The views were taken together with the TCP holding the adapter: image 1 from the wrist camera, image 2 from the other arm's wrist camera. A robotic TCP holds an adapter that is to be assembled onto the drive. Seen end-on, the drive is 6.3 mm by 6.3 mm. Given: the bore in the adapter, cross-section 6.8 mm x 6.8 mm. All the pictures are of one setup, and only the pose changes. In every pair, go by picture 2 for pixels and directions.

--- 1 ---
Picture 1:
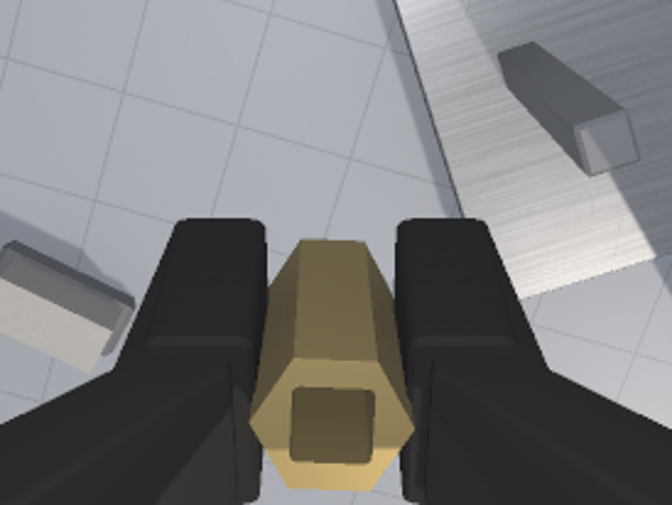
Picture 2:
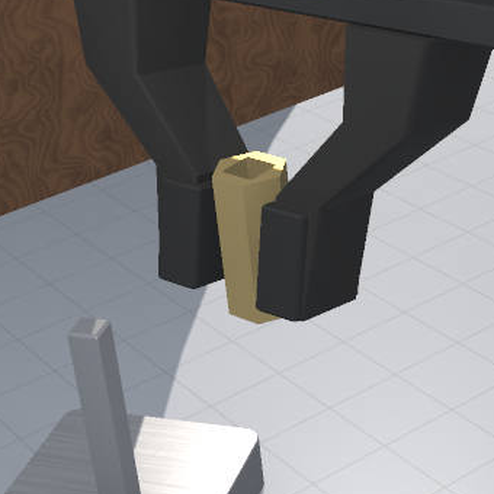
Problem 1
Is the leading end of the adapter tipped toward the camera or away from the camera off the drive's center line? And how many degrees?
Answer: 0.0°

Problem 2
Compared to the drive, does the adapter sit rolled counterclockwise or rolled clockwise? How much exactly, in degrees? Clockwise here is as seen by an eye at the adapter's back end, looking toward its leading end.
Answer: Clockwise, 21.2°

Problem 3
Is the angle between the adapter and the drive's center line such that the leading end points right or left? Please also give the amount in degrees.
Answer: 0.0°

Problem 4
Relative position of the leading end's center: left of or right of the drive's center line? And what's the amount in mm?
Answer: Right, 32 mm
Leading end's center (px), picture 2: x=264, y=305
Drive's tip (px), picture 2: x=88, y=325
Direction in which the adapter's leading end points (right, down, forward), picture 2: [0.08, 0.86, 0.51]
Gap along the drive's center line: 6 mm

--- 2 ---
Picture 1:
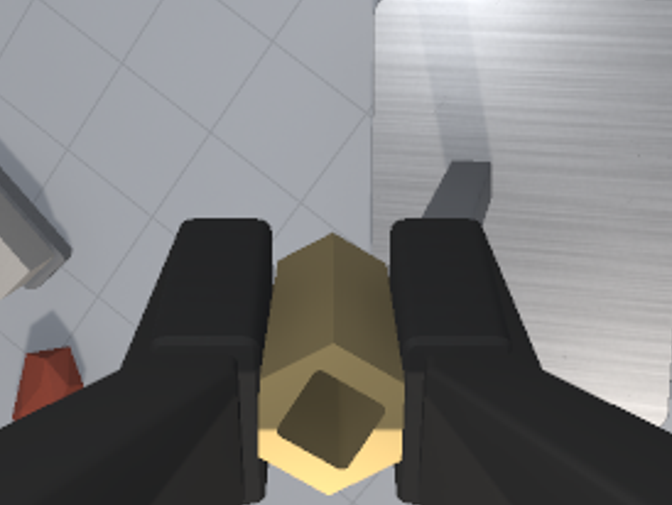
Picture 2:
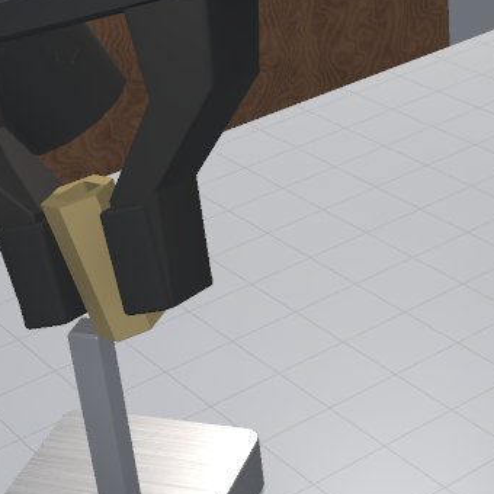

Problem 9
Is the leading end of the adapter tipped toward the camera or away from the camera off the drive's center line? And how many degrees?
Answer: Toward, 7.6°

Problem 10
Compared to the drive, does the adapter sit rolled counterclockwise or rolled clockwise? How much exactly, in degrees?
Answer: Clockwise, 31.6°

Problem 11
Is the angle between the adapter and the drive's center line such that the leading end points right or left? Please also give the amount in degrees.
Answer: Right, 12.1°

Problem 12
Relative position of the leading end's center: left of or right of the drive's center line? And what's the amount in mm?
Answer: Right, 8 mm
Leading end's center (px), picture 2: x=132, y=323
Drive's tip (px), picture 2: x=88, y=325
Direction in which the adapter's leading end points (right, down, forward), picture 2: [0.31, 0.86, 0.41]
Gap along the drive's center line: 2 mm

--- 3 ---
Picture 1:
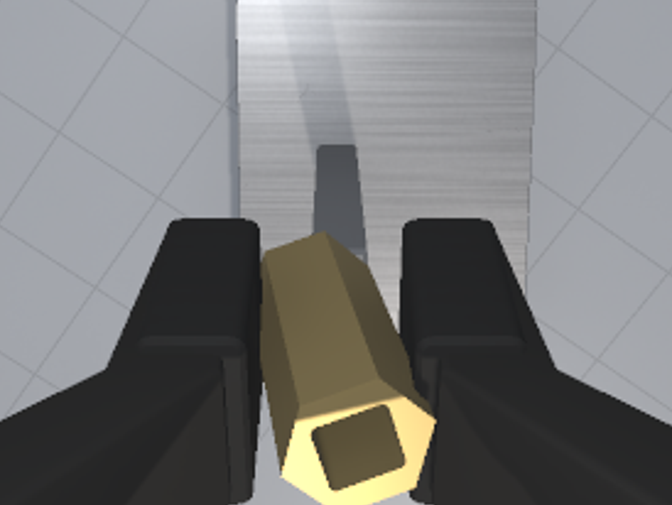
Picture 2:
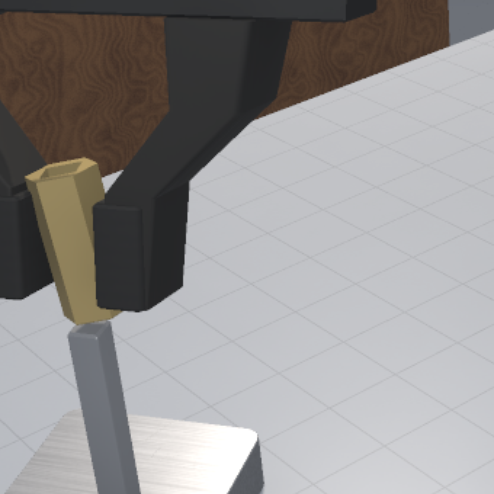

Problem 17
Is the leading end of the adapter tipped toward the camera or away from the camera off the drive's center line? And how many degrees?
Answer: Toward, 11.1°

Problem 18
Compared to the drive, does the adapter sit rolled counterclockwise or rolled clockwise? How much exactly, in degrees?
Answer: Counterclockwise, 17.0°

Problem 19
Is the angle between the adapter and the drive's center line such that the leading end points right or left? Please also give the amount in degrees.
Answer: Right, 4.8°

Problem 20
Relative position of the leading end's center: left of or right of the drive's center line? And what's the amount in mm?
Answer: Right, 2 mm
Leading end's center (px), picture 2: x=99, y=310
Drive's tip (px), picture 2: x=88, y=325
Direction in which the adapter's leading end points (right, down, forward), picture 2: [0.20, 0.92, 0.35]
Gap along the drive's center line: 4 mm

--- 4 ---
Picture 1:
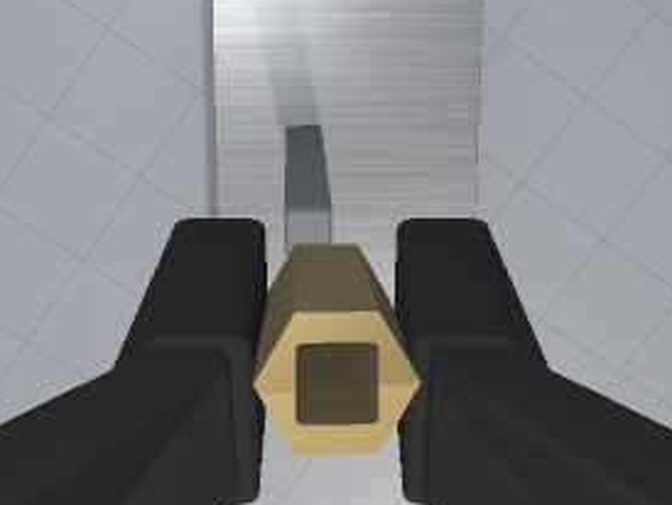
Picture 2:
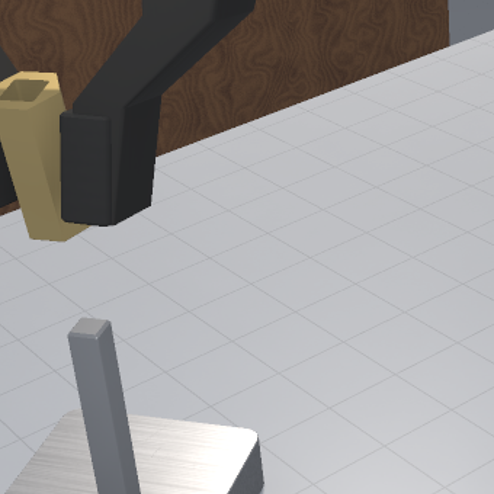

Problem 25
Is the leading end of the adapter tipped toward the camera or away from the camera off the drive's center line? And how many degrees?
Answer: Away, 7.1°

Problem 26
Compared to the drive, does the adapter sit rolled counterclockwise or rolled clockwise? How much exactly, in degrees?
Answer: 0.0°

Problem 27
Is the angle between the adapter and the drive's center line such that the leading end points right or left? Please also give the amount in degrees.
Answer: Right, 4.1°

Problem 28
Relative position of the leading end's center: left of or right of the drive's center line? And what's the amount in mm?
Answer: Left, 1 mm
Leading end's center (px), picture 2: x=60, y=222
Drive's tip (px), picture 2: x=88, y=325
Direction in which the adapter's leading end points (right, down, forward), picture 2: [0.13, 0.78, 0.62]
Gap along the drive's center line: 22 mm

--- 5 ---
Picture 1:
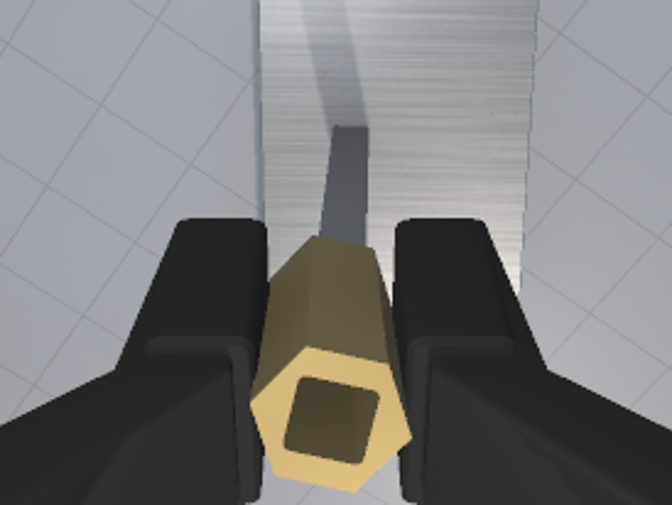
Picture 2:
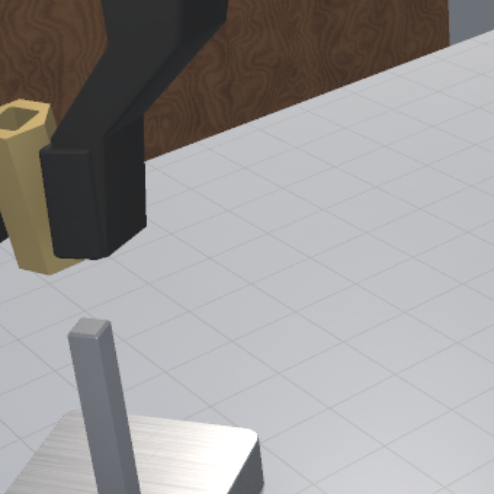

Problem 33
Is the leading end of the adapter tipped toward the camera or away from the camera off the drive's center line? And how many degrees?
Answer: Away, 3.9°

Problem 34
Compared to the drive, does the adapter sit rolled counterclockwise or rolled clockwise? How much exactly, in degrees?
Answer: Clockwise, 13.2°

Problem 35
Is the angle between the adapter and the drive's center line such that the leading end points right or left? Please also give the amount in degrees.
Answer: Right, 5.3°

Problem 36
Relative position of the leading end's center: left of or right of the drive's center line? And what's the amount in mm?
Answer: Left, 4 mm
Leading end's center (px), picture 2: x=54, y=254
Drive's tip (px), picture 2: x=88, y=325
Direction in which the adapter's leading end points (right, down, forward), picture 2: [0.16, 0.80, 0.58]
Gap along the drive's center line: 20 mm
